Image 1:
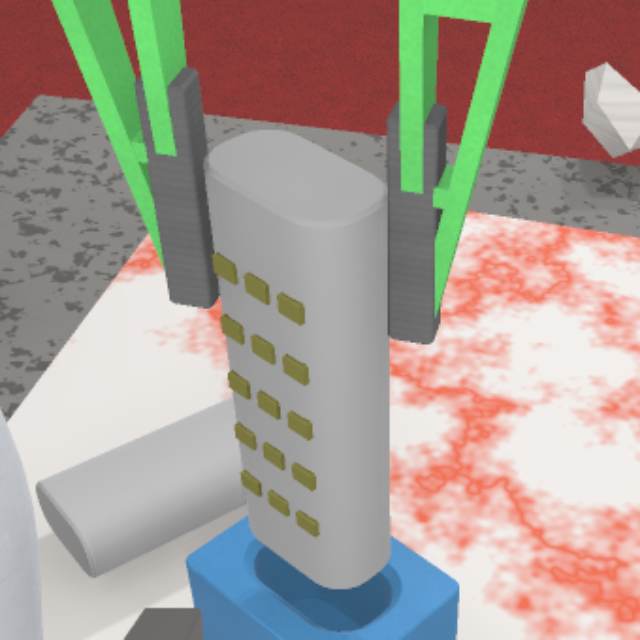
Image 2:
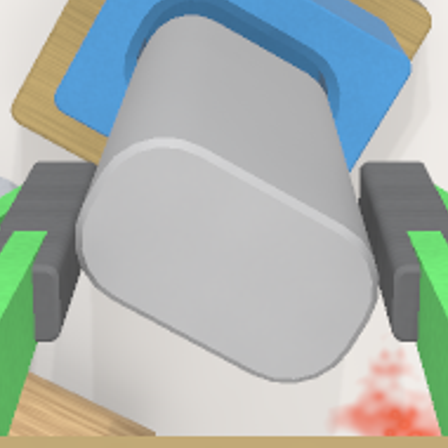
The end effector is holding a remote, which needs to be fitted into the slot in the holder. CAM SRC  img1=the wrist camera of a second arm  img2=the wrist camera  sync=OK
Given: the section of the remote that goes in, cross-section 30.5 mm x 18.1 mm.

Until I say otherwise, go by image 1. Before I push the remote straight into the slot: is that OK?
Yes. It's lined up and straight, so guide it straight in.
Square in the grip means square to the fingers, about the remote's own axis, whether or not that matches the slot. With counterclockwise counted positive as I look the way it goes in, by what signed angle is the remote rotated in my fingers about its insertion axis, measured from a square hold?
-30°
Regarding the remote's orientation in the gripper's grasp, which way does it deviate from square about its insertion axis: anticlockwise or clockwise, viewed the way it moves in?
Clockwise
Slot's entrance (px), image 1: (322, 572)
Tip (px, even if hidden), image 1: (319, 539)
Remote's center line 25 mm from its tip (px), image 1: (313, 447)
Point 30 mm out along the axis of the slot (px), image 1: (315, 467)
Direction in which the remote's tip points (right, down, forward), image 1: [-0.06, 0.69, 0.72]
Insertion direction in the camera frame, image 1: [-0.06, 0.69, 0.72]
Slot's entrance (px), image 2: (232, 84)
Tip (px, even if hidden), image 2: (231, 97)
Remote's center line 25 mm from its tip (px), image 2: (230, 134)
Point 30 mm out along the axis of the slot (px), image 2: (231, 125)
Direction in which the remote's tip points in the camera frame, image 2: [0.00, -0.27, 0.96]
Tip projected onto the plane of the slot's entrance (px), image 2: (232, 84)
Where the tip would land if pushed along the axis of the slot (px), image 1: (322, 572)
